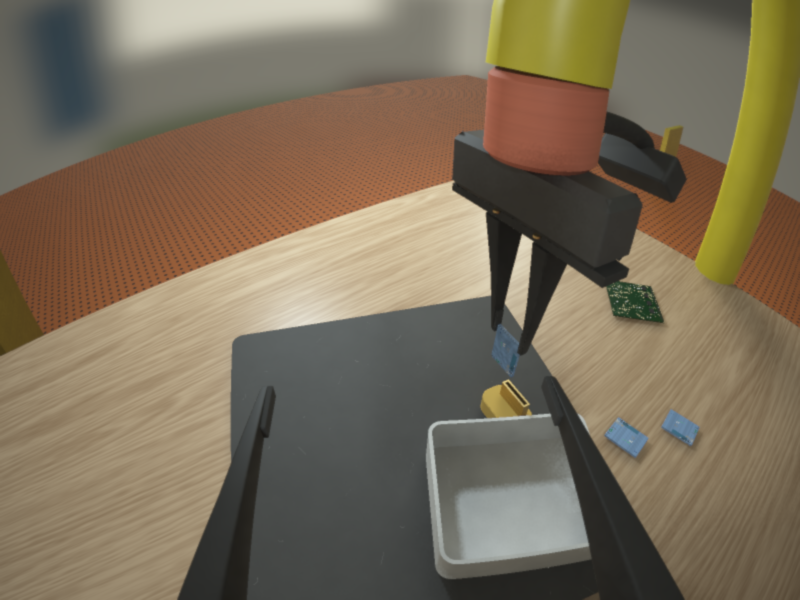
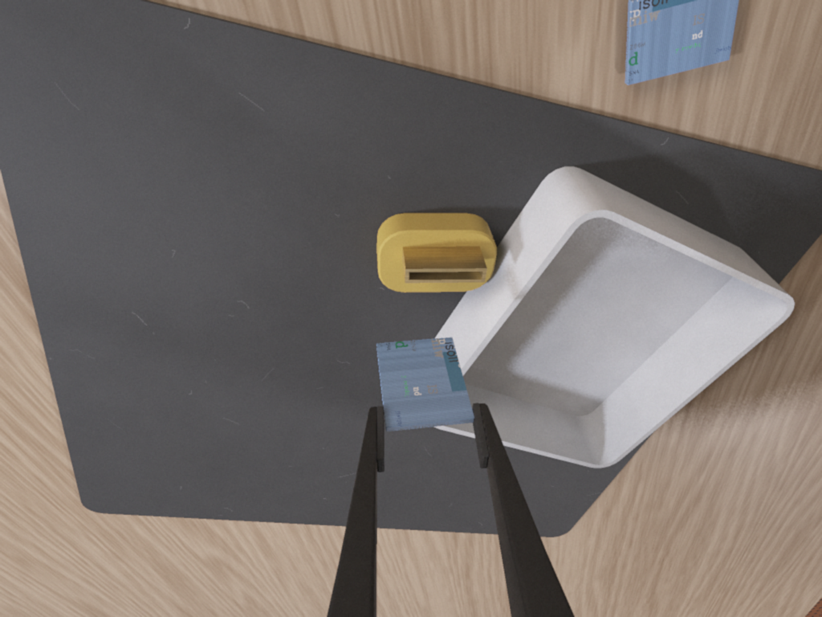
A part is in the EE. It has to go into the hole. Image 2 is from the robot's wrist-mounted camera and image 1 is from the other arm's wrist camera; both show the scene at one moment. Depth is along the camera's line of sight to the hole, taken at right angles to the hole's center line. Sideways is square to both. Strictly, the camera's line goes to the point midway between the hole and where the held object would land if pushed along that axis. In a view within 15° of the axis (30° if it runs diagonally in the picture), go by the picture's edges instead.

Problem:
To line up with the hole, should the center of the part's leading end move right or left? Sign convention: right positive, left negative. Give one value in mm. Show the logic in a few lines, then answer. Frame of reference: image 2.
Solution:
Leading end at (414, 342), hole at (445, 275)
Gap along the axis ≈ 22.8 mm
Pushed straight in, it lands at (409, 297)
Its miss has a component of 39.9 px left
Scale that way ≈ 2.91 px/mm
Offset = 39.9 / 2.91 = 13.7 mm
So: 13.7

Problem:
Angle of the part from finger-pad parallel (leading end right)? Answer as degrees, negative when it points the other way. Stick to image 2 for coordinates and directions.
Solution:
-5

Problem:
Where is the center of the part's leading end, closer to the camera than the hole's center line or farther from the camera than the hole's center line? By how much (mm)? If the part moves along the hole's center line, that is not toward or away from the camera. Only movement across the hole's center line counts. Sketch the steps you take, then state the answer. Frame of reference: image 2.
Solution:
Image 2: leading end at (414, 342), hole at (445, 275)
Image 1: leading end at (502, 366), hole at (516, 393)
Let g be the gap along the axis, d the offset away from image 2's camera, and s the offset to the right in image 2
s ≈ -13.7 mm
In image 2 it looks 18.2 mm out along the axis: 0.6 g + 0.8 d + 0.05 s = 18.2
In image 1 it looks 15.9 mm out along the axis: 0.67 g - 0.65 d - 0.37 s = 15.9
Solving: g = 22.6 mm, d = 6.6 mm
So: farther, 6.6 mm

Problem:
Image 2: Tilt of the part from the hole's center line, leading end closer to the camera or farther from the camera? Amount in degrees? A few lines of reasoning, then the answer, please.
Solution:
If it were straight, the part would be seen about 43° from end-on
It's seen about 45° from end-on
Its rear end leans 45 - 43 = 2° farther from the camera, so its leading end points closer to the camera
So: closer, 2°

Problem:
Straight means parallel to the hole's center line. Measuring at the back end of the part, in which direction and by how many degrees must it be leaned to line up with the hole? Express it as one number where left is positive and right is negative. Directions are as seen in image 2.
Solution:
+3°
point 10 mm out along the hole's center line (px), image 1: (518, 384)
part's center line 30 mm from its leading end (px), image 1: (509, 337)
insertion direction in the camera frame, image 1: [0.00, 0.78, 0.63]
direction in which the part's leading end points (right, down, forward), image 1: [0.00, 0.74, 0.67]
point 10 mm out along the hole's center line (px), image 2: (449, 293)
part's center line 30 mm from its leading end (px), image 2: (429, 419)
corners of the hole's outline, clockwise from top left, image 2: (409, 272), (483, 271), (481, 279), (408, 280)
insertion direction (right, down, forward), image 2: [-0.08, -0.63, 0.77]
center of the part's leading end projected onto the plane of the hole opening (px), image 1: (497, 386)

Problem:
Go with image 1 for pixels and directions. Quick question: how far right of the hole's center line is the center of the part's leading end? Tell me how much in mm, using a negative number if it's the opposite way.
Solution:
-15.2
